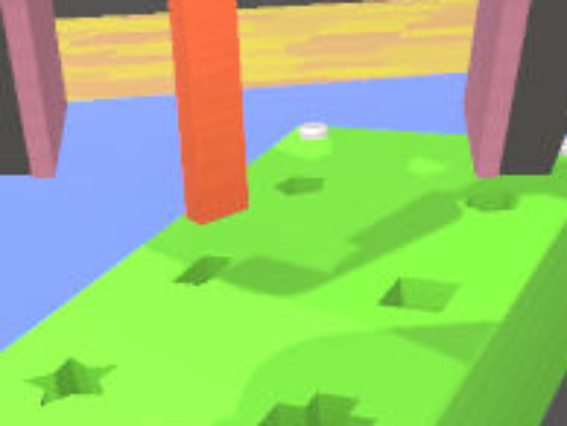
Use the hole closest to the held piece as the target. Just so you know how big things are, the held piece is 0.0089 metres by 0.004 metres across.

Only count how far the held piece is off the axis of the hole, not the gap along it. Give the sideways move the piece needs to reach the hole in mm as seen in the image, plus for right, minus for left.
-3.1 mm
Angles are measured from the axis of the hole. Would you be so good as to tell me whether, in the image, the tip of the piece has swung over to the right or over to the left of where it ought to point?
It has swung 2° over to the left.
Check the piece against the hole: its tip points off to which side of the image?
Left
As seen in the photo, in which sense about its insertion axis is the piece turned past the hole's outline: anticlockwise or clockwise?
clockwise
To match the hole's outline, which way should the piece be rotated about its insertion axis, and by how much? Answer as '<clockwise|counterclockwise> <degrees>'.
counterclockwise 24
